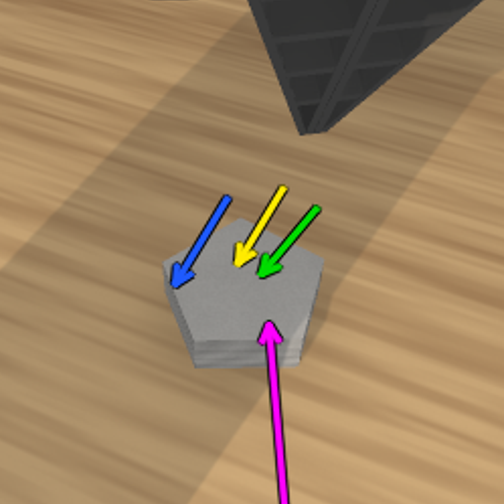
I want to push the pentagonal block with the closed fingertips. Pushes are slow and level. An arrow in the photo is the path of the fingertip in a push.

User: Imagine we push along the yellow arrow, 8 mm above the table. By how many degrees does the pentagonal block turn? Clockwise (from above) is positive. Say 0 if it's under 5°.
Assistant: -19
